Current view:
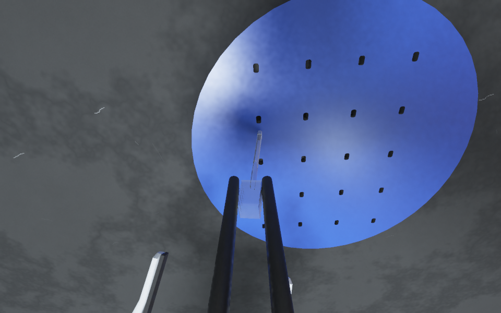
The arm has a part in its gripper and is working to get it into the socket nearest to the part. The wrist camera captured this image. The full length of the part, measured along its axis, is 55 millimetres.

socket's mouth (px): [258, 119]
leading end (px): [260, 133]
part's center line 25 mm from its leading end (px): [255, 162]
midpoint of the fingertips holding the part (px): [250, 183]
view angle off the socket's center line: 17.4°
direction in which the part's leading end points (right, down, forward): [0.11, -0.66, 0.74]
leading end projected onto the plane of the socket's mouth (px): [259, 132]
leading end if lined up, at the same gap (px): [258, 120]
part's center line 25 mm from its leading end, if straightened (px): [262, 151]
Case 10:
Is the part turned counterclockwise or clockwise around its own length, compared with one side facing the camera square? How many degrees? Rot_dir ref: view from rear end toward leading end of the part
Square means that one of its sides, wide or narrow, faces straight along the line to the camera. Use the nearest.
Unclear from this view: somewhere between 3.0° clockwise and 33.0° counterclockwise. I'd look again from closer, or from another side.
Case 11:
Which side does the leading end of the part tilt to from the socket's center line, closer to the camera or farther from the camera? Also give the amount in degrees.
14.1° closer
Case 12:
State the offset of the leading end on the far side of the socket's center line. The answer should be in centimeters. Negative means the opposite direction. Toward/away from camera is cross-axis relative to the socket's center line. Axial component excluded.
0.77
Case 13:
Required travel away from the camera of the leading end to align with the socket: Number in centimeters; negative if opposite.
-0.77
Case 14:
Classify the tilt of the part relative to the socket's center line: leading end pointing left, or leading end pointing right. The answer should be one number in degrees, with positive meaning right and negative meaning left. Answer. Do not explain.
8.5
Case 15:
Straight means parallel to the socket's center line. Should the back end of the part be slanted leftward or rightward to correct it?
It should be slanted rightward.
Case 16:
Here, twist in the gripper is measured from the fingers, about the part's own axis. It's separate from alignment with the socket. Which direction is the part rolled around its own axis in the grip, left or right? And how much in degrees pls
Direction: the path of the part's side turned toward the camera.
Can't tell exactly from this view: probably between 10.0° left and 26.0° right. I'd look again from closer, or from another side.
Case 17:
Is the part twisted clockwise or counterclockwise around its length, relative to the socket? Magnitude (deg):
Can't tell exactly from this view: somewhere between 27.0° clockwise and 9.0° counterclockwise. I'd look again from closer, or from another side.
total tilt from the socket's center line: 16.4°
